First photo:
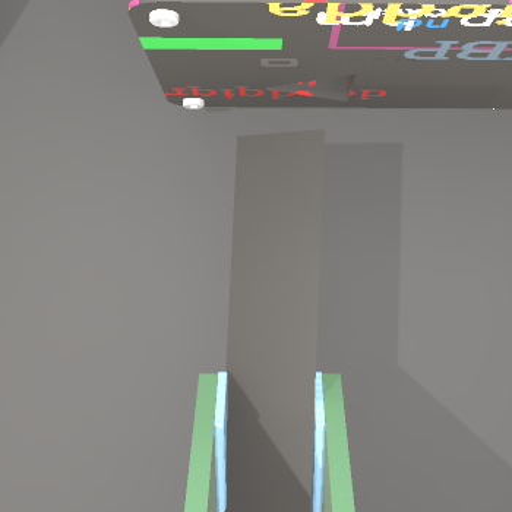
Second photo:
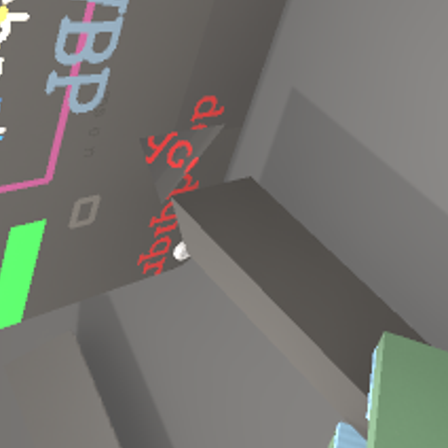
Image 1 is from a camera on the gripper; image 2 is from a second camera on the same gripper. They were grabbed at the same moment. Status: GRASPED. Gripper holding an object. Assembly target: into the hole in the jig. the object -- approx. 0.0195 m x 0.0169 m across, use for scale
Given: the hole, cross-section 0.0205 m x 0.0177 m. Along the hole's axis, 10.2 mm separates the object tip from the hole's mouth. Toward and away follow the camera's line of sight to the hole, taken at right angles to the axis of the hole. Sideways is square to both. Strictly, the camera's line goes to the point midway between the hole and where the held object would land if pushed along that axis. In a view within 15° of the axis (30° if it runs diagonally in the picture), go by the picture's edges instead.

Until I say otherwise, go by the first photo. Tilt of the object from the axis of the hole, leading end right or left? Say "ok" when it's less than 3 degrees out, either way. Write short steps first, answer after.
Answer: Leading end at [293, 138]
50 mm back along its center line: [283, 392]
If it were straight, that would be at [293, 392]
The difference has a component of 10.6 px left
At about 5.18 px/mm, that's 10.6 / 5.18 = 2.0 mm
Its tail end leans asin(2.0 / 50) = 2° that way, so its leading end points right
=> ok
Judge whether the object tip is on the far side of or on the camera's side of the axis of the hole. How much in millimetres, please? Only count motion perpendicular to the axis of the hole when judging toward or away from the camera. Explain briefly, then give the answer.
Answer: The first photo: leading end at [293, 138], hole at [321, 88]
The second photo: leading end at [203, 208], hole at [176, 156]
Let g be the gap along the axis, d the offset away from the first photo's camera, and s the offset to the right in the first photo
s ≈ -5.7 mm
In the first photo it looks 9.9 mm out along the axis: 0.96 g + 0.26 d = 9.9
In the second photo it looks 3.9 mm across the axis (down is positive): -0.68 d - 0.74 s = 3.9
Solving: g = 10.2 mm, d = 0.5 mm
=> far side, 0.5 mm
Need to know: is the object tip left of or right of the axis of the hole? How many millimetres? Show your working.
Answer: Leading end at [293, 138], hole at [321, 88]
Gap along the axis ≈ 10.2 mm
Pushed straight in, it lands at [293, 89]
Its miss has a component of 28.3 px left
Scale that way ≈ 4.98 px/mm
Offset = 28.3 / 4.98 = 5.7 mm
=> left, 5.7 mm
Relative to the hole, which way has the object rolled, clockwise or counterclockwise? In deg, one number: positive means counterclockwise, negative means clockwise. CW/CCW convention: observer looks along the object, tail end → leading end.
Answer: 0
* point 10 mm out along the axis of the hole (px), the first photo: [322, 137]
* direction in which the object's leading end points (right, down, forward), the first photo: [0.04, -0.99, 0.12]
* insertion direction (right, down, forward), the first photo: [0.00, -0.99, 0.11]
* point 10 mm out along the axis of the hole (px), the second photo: [208, 184]
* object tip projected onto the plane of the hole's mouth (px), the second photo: [171, 179]
